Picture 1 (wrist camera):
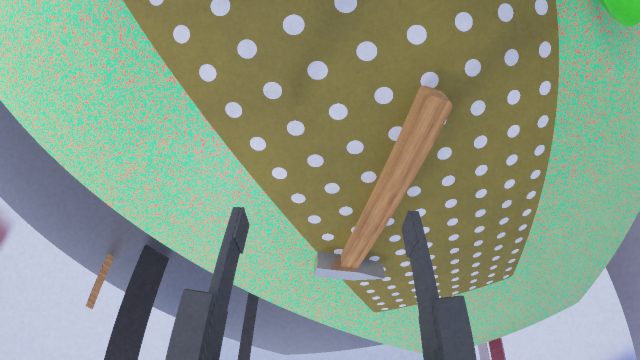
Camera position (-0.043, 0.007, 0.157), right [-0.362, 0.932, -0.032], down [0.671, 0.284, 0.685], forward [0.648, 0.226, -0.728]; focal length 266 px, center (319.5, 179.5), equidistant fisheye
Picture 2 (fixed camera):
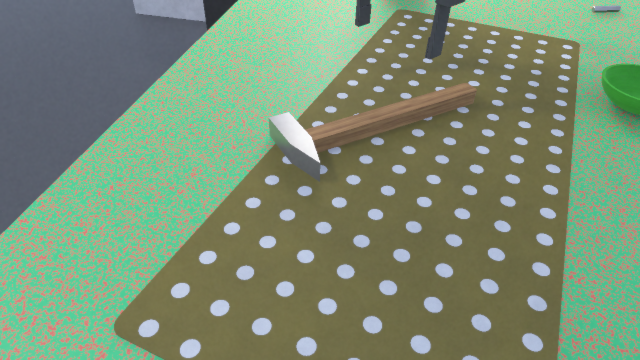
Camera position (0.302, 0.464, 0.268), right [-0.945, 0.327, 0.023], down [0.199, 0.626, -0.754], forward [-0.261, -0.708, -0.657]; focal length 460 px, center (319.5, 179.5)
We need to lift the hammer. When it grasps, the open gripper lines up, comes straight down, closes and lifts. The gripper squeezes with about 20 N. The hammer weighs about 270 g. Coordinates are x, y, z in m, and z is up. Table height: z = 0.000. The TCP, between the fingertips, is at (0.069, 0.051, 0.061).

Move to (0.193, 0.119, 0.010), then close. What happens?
It's held firmly, and lifts cleanly.
